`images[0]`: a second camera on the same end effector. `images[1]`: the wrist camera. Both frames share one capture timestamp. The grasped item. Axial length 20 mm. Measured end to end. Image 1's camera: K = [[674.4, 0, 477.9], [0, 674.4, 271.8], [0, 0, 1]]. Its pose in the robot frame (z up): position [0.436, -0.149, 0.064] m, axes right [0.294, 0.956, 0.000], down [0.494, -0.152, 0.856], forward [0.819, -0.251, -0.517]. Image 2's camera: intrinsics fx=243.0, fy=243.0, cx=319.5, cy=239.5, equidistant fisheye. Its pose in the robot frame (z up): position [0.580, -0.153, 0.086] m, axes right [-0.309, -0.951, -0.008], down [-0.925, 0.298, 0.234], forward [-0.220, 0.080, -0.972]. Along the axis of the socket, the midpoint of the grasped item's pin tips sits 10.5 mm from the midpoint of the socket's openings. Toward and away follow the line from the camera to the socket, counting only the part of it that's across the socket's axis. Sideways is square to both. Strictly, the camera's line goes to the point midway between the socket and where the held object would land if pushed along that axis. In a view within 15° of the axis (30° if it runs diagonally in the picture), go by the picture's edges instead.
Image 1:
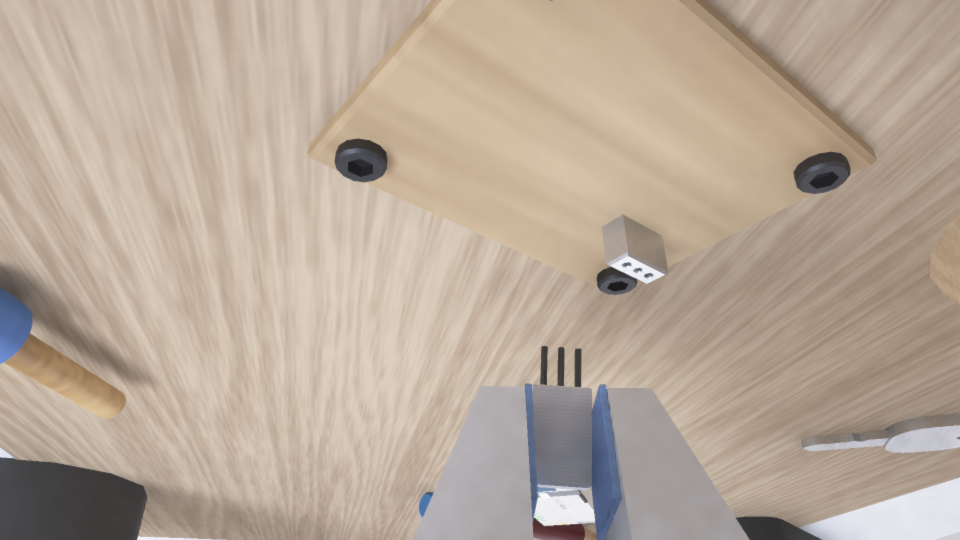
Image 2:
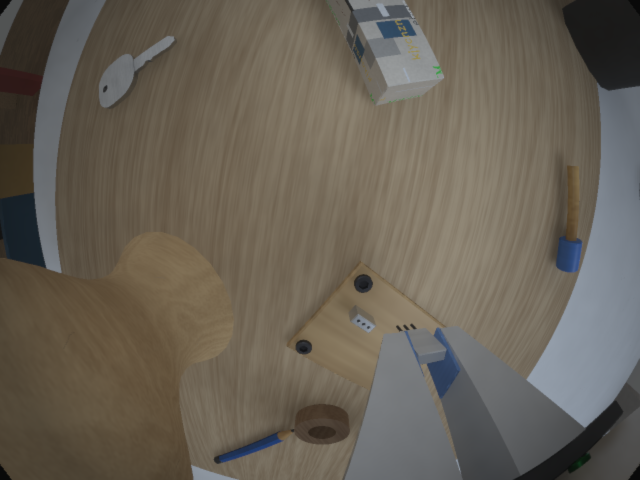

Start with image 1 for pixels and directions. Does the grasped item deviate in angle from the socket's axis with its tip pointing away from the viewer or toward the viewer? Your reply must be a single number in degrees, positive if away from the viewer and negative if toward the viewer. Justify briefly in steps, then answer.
Tip at (561, 348)
20 mm back along its center line: (558, 485)
If it were straight, that would be at (570, 482)
The difference has a component of 4.1 px away from the viewer
At about 1.88 px/mm, that's 4.1 / 1.88 = 2.2 mm
Its rear end leans asin(2.2 / 20) = 6° that way, so its tip points toward the viewer
Answer: -6
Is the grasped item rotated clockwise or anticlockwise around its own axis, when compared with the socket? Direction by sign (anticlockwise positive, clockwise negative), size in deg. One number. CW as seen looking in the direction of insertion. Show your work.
Across its tip, its midline runs from (541, 346) to (581, 349)
Matched to the socket, that would run from (546, 343) to (575, 352)
So it's rolled about 38° anticlockwise
Answer: +38
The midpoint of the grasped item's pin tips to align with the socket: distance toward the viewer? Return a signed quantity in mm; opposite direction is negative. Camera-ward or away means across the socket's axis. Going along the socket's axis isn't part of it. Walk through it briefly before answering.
Image 1: tip at (561, 348), socket at (637, 270)
Image 2: tip at (404, 325), socket at (363, 324)
Let g be the gap along the axis, d the offset away from image 1's camera, and s the offset to the right in image 1
s ≈ -12.6 mm
In image 1 it looks 10.1 mm out along the axis: 0.86 g + 0.5 d + 0.03 s = 10.1
In image 2 it looks 4.5 mm out along the axis: 0.57 g - 0.82 d - 0.07 s = 4.5
Solving: g = 10.5 mm, d = 2.9 mm
Answer: +2.9
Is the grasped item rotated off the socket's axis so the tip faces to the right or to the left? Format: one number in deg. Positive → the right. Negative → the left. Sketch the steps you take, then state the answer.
Tip at (561, 348)
20 mm back along its center line: (558, 485)
If it were straight, that would be at (570, 482)
The difference has a component of 13.3 px to the left
At about 7.28 px/mm, that's 13.3 / 7.28 = 1.8 mm
Its rear end leans asin(1.8 / 20) = 5° that way, so its tip points to the right
Answer: +5
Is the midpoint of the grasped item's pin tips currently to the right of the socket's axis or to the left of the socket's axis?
Left
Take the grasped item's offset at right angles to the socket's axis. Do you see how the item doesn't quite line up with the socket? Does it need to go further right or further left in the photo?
It needs to go further right.
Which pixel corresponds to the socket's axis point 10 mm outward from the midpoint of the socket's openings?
(646, 329)
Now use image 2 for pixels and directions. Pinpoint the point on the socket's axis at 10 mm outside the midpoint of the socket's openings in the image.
(368, 340)
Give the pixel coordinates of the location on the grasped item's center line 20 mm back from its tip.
(431, 357)
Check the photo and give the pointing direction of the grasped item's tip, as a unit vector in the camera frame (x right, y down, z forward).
[-0.06, -0.11, 0.99]
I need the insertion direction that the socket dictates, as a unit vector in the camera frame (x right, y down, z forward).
[0.01, -0.23, 0.97]
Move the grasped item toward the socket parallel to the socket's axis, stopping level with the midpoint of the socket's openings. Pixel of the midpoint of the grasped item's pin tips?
(396, 310)
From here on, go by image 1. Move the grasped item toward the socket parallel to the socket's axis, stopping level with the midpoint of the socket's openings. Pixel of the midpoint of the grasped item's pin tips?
(557, 287)
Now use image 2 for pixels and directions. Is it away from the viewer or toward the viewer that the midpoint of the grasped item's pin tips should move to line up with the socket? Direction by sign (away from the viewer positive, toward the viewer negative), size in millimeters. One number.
+0.3
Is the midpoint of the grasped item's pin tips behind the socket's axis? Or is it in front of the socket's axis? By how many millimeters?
In front, 0.3 mm
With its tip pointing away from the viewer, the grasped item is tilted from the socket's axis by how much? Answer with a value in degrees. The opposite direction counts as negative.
+5
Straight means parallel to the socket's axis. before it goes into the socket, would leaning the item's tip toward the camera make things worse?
no
